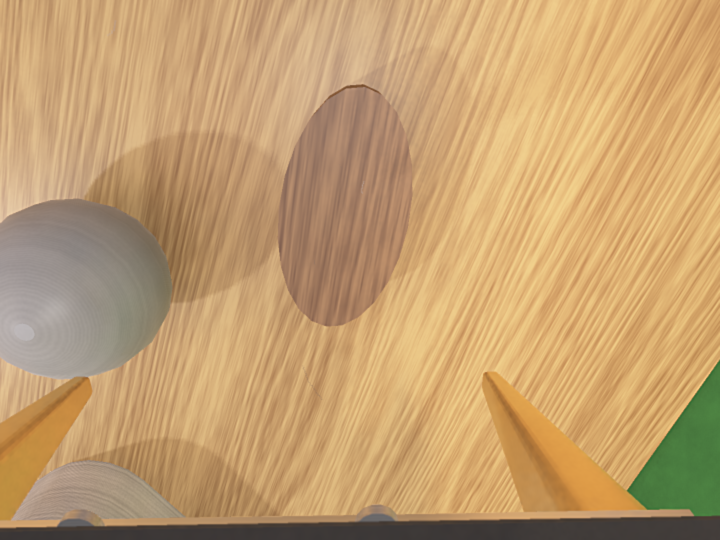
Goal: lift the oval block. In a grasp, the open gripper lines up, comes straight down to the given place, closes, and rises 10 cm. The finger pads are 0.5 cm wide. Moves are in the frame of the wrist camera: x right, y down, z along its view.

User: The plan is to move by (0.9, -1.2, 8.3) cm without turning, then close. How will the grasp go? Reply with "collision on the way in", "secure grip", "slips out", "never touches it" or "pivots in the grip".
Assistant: slips out
